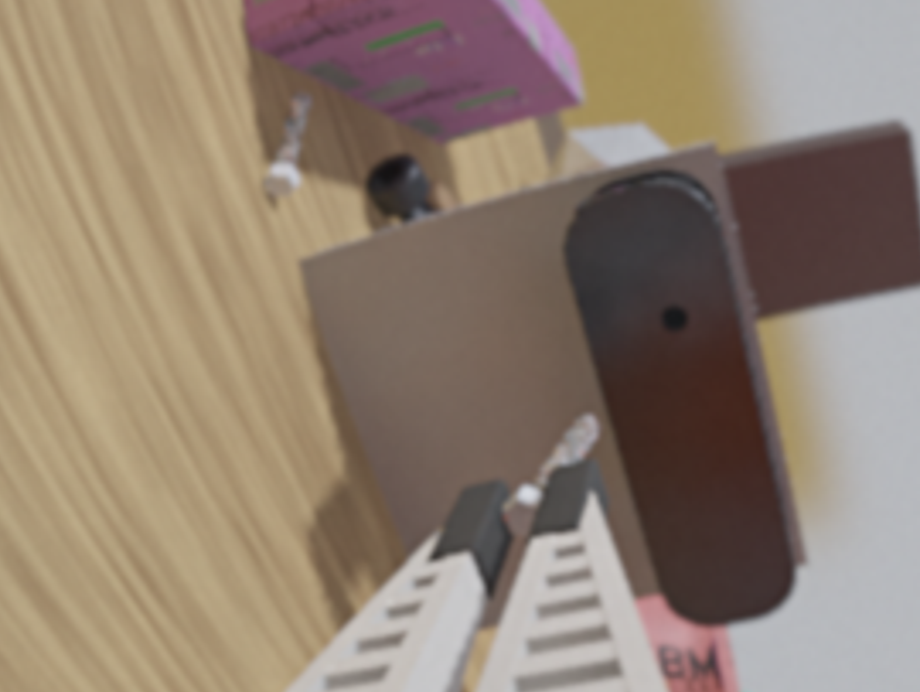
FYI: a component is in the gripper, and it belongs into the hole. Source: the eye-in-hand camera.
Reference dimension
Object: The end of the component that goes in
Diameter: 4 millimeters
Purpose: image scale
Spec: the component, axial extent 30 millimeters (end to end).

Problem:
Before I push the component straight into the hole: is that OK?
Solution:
No. Swing the component's back end 9.4° right and 6.0° to the near side, pivoting on its tip. Shift the component 11 mm right and 15 mm to the near side. Then push it straight in.
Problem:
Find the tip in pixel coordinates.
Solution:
[587, 427]
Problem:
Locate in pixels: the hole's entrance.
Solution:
[674, 318]
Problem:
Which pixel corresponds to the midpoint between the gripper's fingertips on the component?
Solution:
[534, 495]
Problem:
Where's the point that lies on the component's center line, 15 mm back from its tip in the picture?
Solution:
[558, 470]
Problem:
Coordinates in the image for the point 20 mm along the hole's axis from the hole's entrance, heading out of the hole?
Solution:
[671, 351]
